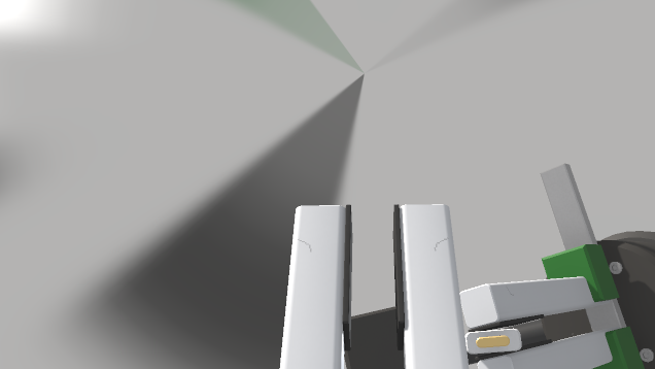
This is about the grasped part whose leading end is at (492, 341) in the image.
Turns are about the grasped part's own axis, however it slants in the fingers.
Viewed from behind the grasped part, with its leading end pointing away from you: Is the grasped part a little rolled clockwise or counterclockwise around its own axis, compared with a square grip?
Counterclockwise
